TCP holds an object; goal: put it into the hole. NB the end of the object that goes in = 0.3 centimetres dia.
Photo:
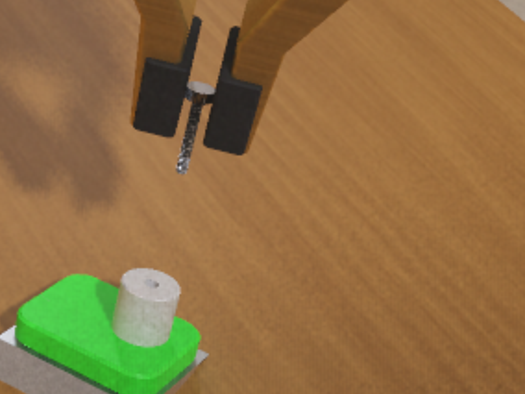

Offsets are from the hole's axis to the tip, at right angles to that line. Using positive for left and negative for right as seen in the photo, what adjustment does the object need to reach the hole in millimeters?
+1 mm
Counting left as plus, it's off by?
-1 mm
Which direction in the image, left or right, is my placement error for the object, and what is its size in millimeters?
Right, 1 mm
